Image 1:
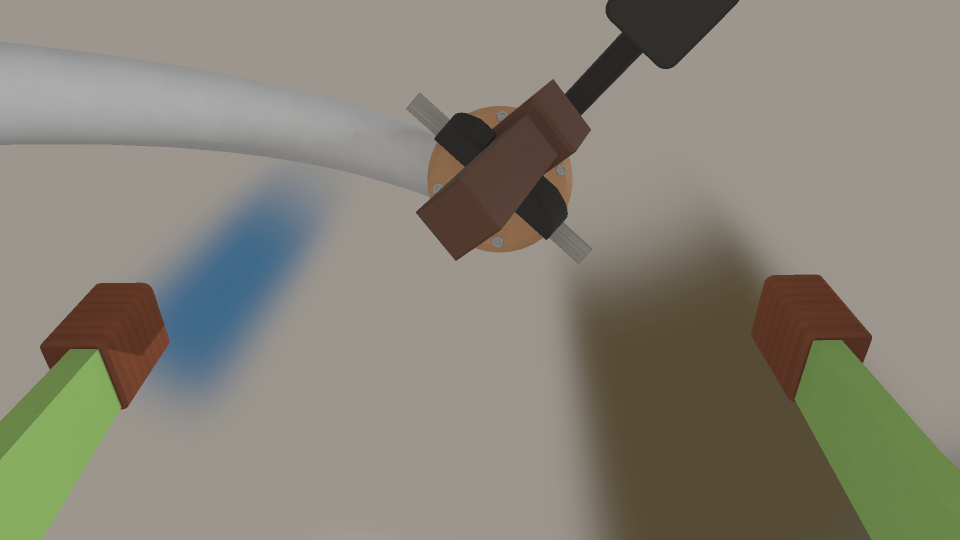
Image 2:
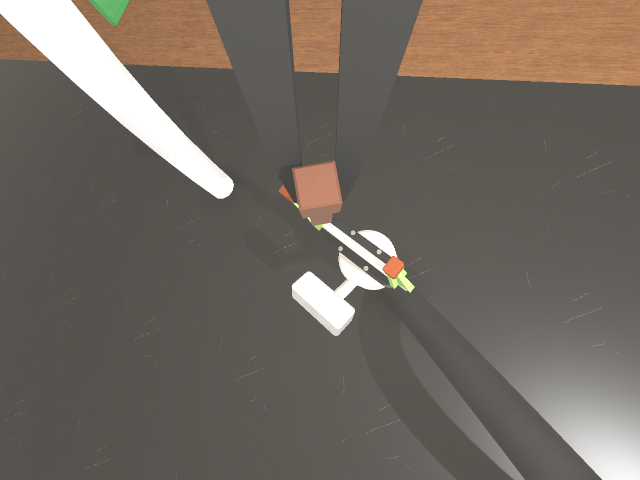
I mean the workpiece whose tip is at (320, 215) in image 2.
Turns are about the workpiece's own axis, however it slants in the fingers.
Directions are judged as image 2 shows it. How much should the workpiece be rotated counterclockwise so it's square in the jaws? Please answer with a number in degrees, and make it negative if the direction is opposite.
-10.6
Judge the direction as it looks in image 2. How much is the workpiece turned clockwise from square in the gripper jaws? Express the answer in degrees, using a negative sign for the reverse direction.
-10.6
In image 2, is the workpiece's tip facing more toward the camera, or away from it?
Away
